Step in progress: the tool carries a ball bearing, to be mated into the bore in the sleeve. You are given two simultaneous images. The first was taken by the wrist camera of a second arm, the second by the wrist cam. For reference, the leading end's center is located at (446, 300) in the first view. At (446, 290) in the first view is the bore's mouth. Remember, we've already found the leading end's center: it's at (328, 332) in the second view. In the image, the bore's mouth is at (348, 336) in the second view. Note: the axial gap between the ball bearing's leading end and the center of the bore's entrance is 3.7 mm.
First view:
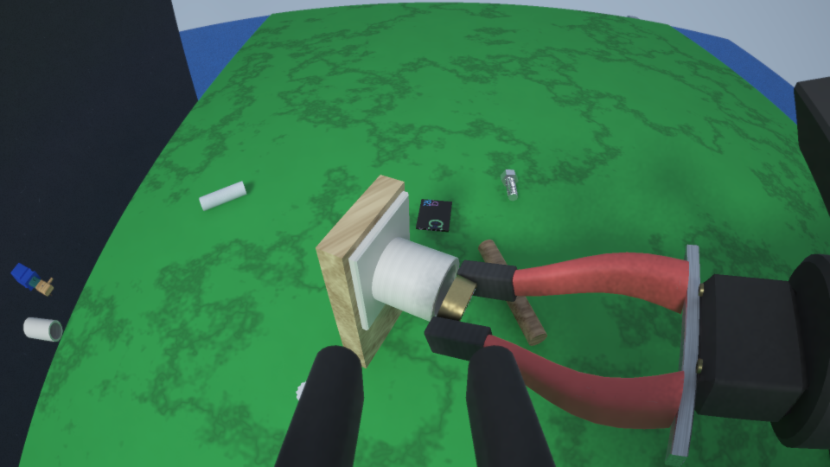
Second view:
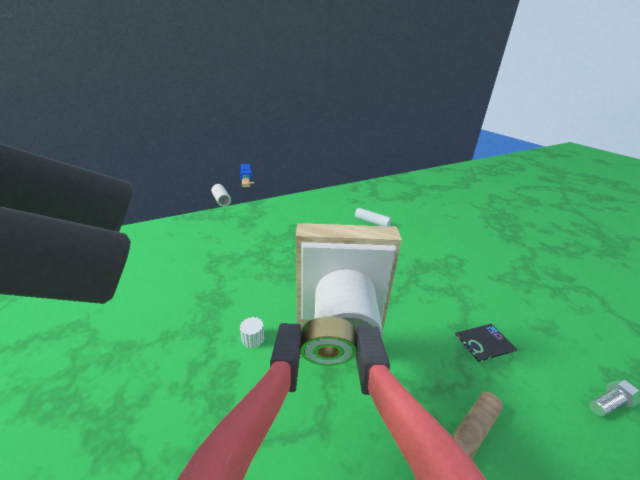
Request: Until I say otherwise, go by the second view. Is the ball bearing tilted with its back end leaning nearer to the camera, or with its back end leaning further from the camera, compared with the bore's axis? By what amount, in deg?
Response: 8.8° further

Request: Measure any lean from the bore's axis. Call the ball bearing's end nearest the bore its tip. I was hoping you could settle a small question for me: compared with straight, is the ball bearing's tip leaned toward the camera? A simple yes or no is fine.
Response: Yes

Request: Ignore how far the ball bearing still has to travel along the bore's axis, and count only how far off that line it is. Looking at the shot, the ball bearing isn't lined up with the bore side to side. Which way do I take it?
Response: Right

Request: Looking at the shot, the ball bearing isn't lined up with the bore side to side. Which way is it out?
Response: Left

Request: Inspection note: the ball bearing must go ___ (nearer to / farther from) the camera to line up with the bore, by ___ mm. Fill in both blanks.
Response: Farther from, 7.6 mm

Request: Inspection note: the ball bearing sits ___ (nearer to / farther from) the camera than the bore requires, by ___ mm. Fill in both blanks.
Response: Nearer to, 7.6 mm

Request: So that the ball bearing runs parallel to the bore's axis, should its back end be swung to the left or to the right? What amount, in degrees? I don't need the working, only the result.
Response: 0.5° right
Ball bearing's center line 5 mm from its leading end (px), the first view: (456, 305)
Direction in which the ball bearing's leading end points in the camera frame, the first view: [-0.89, -0.41, 0.20]
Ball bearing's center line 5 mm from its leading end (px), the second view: (328, 342)
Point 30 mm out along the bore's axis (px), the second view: (352, 400)
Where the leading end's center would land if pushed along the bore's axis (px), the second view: (328, 326)
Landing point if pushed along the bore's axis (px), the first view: (438, 297)
